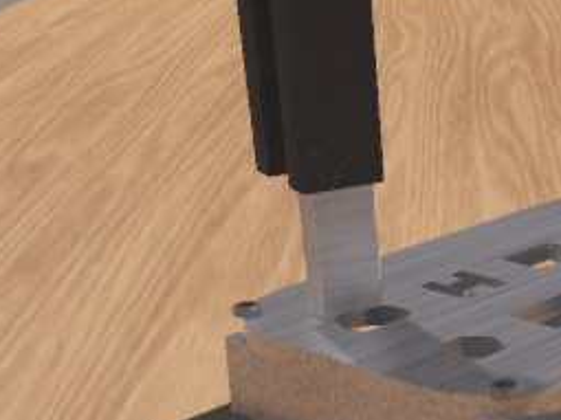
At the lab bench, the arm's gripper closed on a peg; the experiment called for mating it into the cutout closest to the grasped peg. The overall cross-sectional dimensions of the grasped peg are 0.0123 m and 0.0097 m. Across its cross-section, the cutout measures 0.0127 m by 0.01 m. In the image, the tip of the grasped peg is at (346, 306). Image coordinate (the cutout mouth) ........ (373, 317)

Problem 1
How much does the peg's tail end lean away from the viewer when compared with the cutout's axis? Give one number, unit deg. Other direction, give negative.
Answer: 2
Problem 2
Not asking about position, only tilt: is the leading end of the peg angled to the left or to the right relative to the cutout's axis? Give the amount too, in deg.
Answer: 2° right
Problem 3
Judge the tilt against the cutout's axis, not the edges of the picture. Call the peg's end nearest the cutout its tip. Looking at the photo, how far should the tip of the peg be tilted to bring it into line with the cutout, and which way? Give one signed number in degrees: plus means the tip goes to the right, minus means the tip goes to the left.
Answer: -2°
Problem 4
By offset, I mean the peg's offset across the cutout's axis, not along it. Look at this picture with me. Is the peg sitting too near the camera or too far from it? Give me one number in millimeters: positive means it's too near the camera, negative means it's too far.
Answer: -5.3 mm
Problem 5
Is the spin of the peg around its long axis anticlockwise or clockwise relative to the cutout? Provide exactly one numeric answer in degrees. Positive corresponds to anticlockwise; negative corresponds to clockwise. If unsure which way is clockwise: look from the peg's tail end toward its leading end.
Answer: -22
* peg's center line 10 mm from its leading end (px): (341, 249)
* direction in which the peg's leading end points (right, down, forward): [0.06, 0.95, 0.29]
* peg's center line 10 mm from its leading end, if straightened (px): (343, 249)
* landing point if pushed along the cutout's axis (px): (346, 308)
